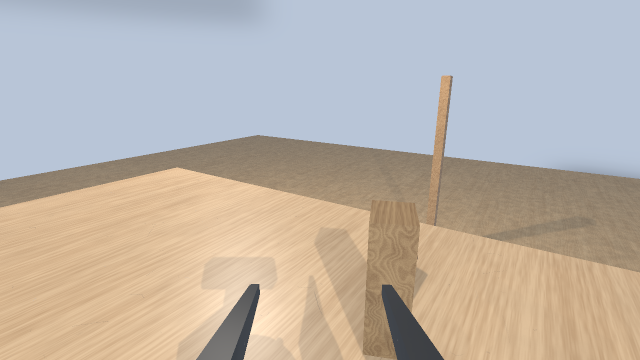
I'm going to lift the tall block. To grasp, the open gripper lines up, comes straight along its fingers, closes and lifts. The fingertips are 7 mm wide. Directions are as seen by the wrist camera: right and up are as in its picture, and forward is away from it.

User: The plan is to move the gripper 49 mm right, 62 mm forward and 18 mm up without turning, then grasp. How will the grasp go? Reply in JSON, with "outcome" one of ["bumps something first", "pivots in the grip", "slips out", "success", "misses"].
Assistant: {"outcome": "slips out"}
